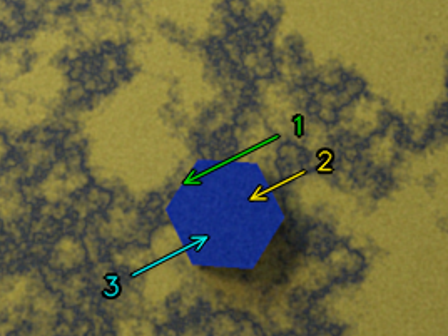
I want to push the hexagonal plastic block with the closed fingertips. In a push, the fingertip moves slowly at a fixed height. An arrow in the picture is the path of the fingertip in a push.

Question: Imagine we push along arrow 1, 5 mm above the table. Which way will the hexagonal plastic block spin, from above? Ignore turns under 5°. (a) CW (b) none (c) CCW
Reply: c
